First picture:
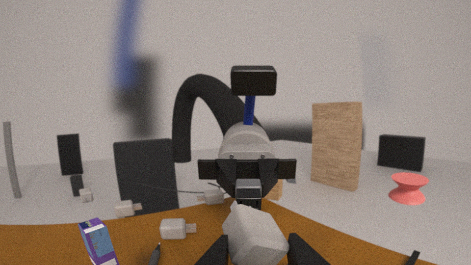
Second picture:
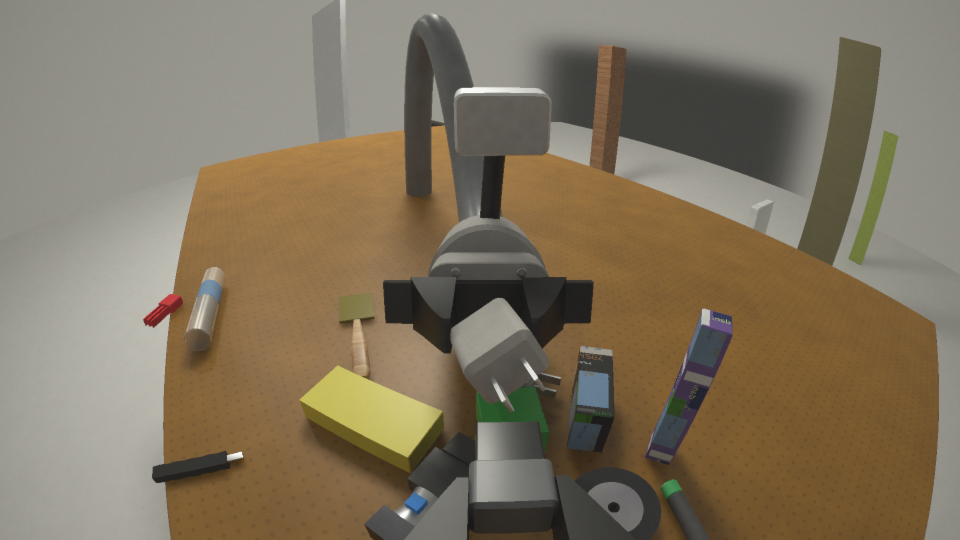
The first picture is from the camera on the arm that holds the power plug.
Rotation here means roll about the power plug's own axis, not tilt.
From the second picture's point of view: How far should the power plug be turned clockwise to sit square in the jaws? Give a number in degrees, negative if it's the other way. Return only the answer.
32
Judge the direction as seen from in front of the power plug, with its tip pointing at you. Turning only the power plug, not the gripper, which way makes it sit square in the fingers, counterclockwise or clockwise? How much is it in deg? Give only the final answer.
32 degrees clockwise
